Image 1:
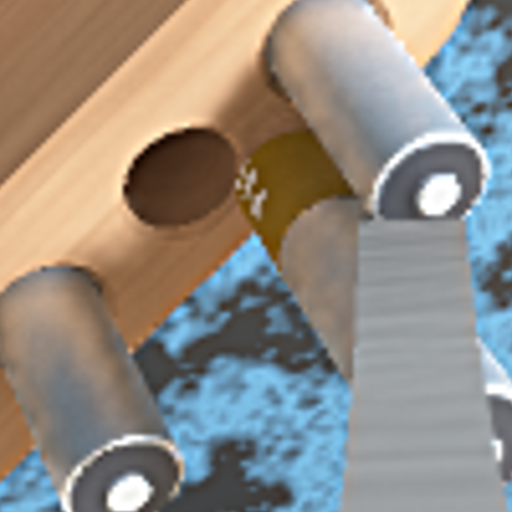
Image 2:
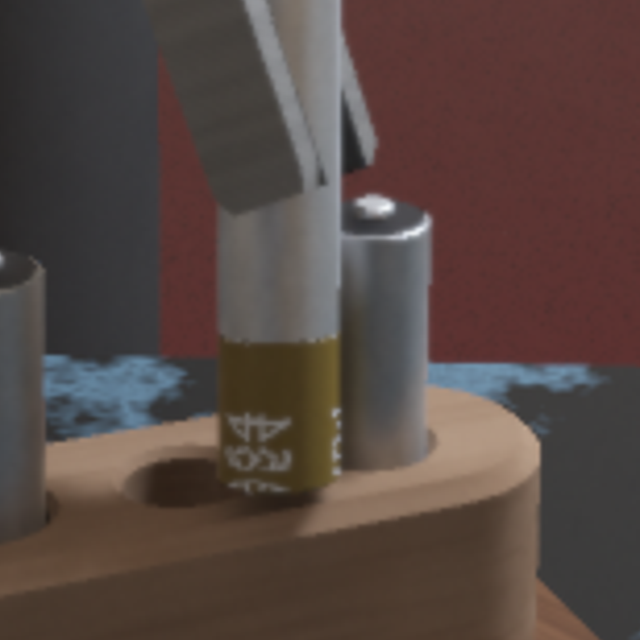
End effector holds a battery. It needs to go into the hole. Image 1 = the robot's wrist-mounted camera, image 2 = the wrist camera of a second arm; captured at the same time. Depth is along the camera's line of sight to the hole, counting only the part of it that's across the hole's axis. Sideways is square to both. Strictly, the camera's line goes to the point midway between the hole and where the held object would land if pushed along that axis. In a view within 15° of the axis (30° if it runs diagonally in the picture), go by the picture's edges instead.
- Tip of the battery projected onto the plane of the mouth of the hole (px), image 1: [284, 171]
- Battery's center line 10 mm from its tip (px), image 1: [325, 232]
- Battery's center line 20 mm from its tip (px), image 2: [279, 255]
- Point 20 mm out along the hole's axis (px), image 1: [267, 324]

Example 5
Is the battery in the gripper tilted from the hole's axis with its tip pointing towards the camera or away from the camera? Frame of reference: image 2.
Towards
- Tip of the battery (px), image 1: [290, 181]
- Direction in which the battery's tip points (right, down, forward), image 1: [-0.37, -0.43, 0.82]
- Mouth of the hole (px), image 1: [185, 184]
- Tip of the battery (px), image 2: [279, 480]
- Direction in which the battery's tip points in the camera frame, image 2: [0.00, 1.00, 0.03]

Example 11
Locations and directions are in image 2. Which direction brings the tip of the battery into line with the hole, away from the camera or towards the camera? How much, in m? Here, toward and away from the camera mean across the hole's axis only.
0.0047 m away

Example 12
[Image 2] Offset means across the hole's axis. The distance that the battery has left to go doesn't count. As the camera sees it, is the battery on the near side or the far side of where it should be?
the near side
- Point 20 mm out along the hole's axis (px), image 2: [183, 265]

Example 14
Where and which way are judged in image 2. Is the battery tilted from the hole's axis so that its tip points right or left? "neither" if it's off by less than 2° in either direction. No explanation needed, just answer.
neither
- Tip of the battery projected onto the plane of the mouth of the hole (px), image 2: [279, 496]
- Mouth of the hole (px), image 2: [183, 475]
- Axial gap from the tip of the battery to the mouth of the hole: 0.0015 m
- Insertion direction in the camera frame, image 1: [-0.44, -0.56, 0.70]

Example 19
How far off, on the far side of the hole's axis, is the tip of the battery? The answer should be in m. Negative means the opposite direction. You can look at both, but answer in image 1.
0.0050
